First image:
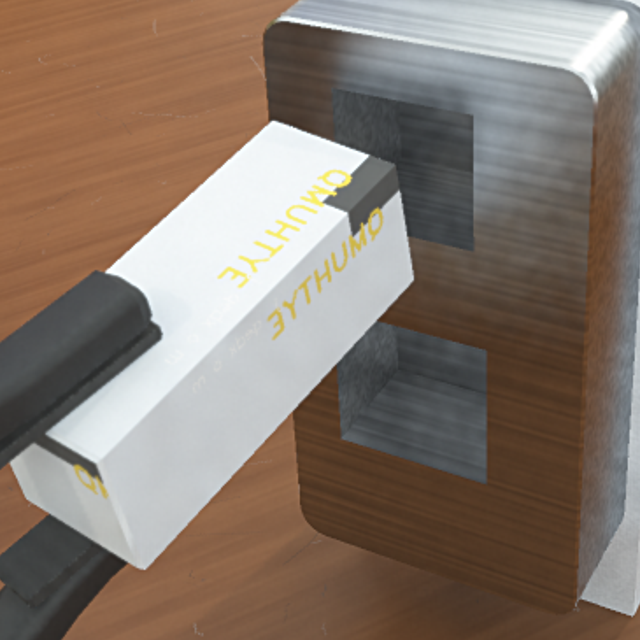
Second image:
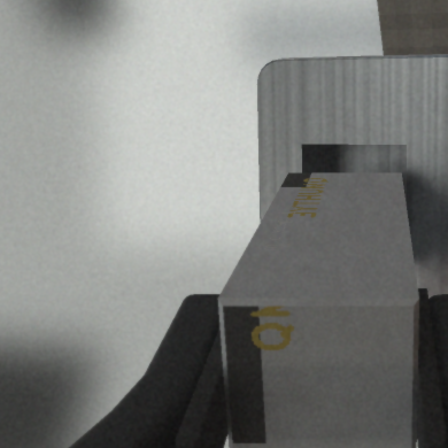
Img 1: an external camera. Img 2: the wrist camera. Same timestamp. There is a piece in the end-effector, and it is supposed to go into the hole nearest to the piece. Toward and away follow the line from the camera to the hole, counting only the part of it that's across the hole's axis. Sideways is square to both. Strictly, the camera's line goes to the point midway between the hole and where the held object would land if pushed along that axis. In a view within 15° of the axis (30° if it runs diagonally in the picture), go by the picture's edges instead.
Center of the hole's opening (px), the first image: [402, 170]
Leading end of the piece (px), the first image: [346, 198]
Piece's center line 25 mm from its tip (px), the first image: [233, 309]
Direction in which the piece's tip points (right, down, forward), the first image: [0.61, -0.59, 0.52]
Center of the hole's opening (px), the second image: [353, 198]
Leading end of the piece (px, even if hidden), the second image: [346, 225]
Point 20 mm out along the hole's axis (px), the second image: [325, 209]
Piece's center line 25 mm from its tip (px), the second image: [338, 274]
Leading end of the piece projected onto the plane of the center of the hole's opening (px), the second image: [357, 219]
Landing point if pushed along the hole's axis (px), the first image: [376, 168]
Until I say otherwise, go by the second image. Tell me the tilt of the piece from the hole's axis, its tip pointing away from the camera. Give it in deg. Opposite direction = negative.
+6
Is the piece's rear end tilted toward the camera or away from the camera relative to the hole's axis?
Toward
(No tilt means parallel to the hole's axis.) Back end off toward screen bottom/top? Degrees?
Toward screen bottom, 14°
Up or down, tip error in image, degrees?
Up 14°
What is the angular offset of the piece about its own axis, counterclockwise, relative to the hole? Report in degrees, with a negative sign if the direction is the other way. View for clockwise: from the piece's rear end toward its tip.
-1
